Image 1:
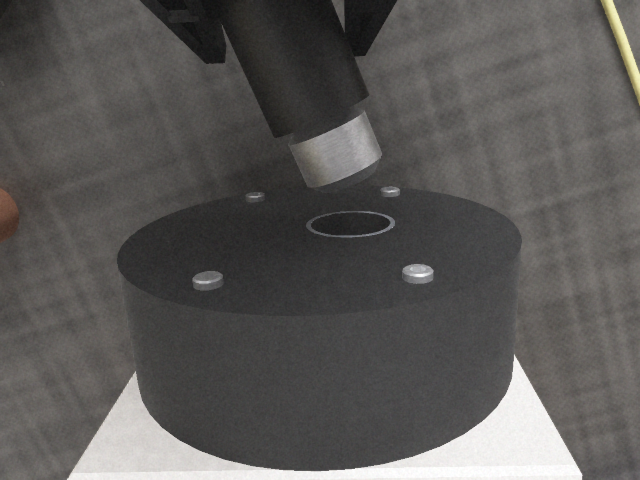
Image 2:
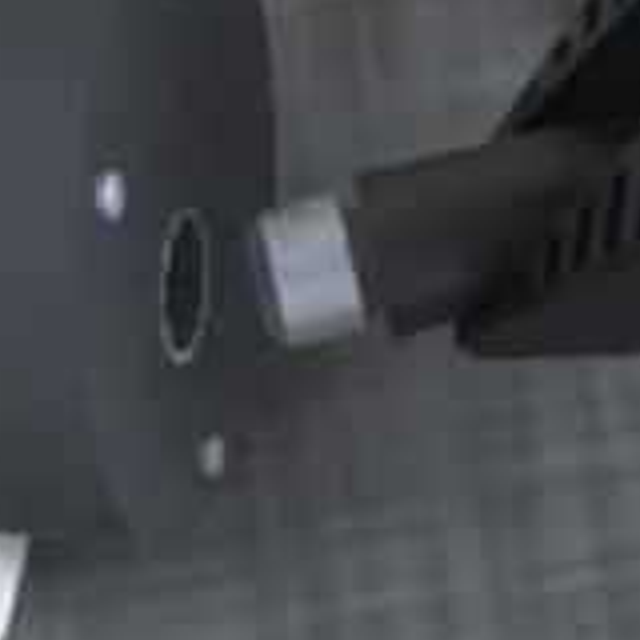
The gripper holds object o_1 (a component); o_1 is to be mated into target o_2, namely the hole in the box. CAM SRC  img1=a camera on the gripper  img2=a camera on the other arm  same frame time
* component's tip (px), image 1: (349,180)
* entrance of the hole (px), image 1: (350,223)
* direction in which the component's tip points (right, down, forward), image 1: [0.40, 0.87, 0.27]
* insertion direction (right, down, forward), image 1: [0.05, 0.95, 0.32]
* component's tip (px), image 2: (257,285)
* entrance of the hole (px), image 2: (185,285)
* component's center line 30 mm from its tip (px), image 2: (501,226)
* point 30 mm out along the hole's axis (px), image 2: (427,298)
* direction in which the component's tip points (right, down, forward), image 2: [-0.95, 0.24, -0.19]
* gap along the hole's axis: 9 mm
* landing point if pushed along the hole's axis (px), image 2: (183,281)
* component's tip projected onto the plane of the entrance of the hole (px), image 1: (350,224)

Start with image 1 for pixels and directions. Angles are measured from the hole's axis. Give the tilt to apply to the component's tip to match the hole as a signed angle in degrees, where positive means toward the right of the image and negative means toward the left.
-21°

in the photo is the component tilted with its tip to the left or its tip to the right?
right

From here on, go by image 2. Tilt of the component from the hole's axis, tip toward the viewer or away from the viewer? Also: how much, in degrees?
toward, 13 degrees
